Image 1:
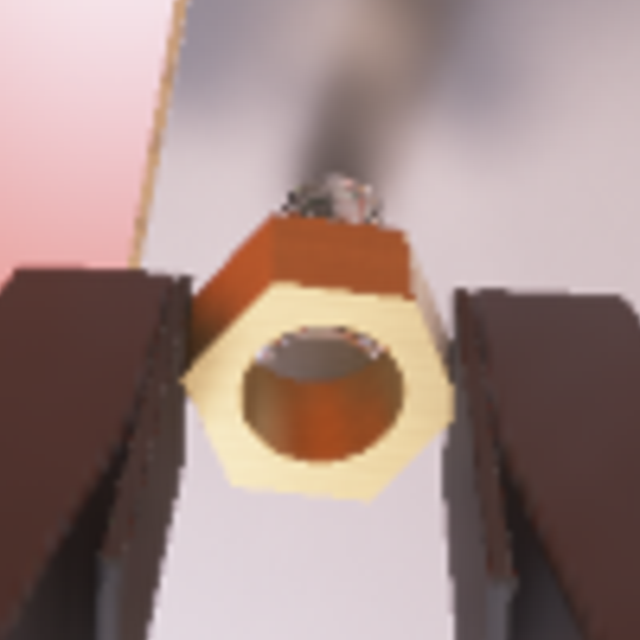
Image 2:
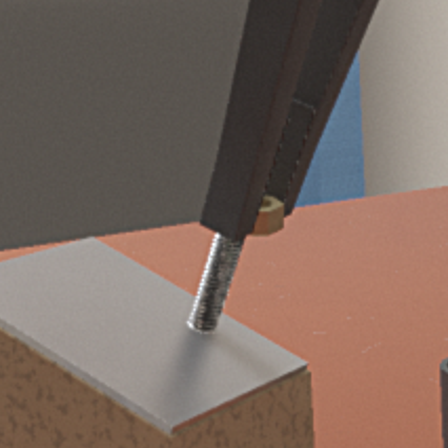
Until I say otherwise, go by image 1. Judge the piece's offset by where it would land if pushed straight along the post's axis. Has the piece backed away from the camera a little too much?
No

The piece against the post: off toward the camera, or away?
toward the camera

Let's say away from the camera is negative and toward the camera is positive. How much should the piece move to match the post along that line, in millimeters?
-5.4 mm

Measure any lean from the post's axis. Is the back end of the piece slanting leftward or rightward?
It slants rightward.

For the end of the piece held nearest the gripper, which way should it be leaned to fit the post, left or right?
left

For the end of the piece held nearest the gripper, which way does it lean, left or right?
right

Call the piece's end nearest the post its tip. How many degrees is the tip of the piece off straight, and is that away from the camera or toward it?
15°, toward the camera
